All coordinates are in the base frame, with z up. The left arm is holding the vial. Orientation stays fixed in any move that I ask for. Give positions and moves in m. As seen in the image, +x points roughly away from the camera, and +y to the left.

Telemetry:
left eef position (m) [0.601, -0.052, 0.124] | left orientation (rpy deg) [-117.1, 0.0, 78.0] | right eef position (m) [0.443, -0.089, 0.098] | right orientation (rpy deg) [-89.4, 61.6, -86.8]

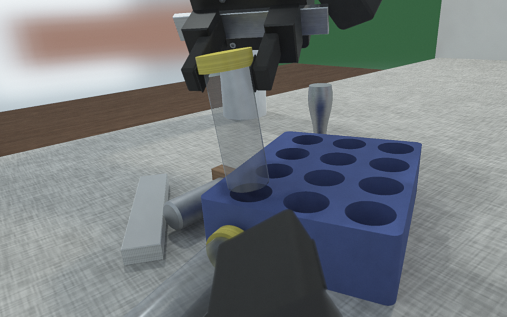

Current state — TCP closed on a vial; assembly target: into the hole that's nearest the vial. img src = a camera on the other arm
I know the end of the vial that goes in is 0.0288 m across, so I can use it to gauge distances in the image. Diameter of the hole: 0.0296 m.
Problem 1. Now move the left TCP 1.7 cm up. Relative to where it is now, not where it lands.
[0.000, 0.000, 0.017]
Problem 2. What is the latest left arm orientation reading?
[-117.1, 0.0, 78.0]
